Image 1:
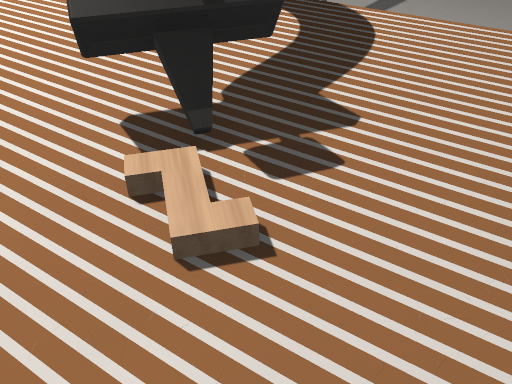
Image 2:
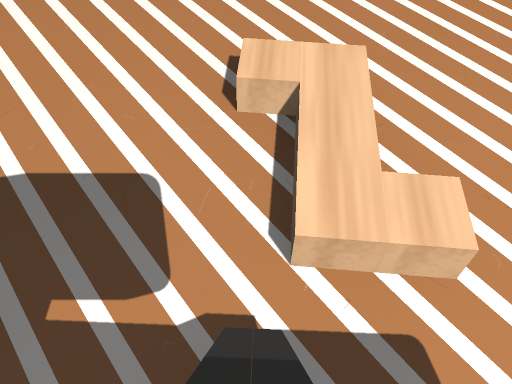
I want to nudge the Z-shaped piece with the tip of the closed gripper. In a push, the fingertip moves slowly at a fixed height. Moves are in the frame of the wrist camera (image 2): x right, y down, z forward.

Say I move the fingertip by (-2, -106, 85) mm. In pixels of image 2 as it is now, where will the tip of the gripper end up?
(250, 27)

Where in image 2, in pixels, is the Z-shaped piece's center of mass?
(333, 139)

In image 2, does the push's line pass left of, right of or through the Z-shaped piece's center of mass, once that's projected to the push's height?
Left of it

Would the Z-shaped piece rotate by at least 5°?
Yes
